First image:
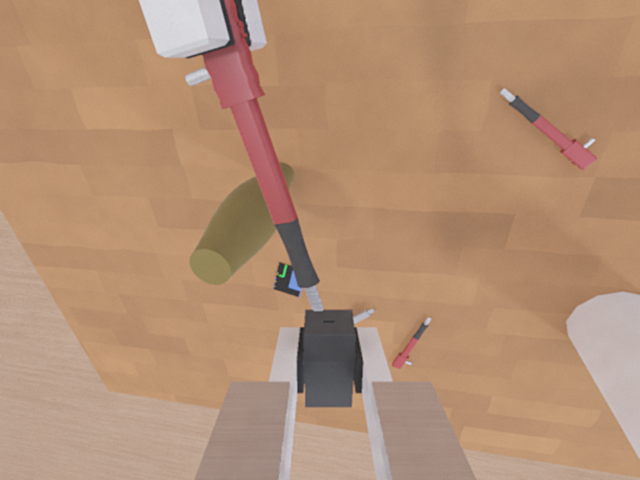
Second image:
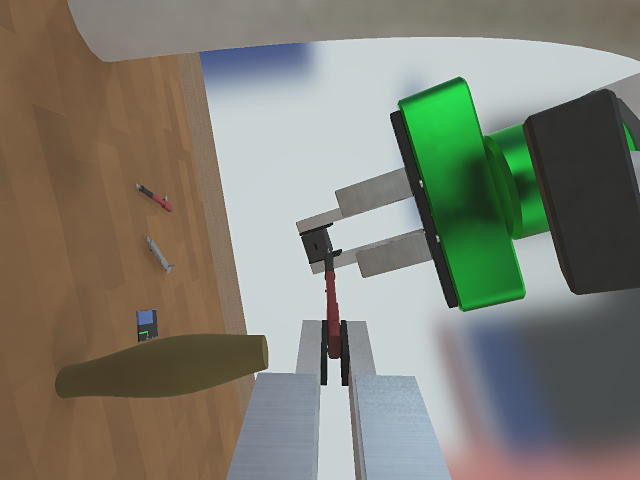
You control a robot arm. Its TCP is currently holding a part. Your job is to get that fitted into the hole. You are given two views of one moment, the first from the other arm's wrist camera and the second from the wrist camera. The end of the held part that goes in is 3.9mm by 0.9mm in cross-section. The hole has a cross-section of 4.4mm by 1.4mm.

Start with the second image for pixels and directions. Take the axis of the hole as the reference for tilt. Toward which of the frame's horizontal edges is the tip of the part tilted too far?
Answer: Toward the top edge
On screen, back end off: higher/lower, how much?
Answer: Lower, 16°
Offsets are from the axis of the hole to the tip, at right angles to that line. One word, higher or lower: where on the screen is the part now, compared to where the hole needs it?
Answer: lower
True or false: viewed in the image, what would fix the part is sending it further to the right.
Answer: False
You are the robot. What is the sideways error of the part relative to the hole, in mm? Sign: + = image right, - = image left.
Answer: +8 mm
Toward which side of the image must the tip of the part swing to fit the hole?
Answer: Right
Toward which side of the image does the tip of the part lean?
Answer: Left
